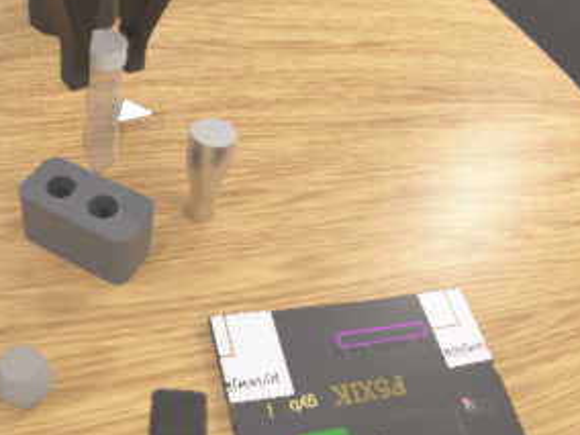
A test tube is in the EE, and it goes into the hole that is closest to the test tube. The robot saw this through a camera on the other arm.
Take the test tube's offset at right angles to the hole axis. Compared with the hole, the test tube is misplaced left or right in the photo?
Left
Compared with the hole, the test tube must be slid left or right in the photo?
Right
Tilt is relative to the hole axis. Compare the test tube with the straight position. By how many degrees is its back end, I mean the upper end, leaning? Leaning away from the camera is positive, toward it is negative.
-3°
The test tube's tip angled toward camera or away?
away
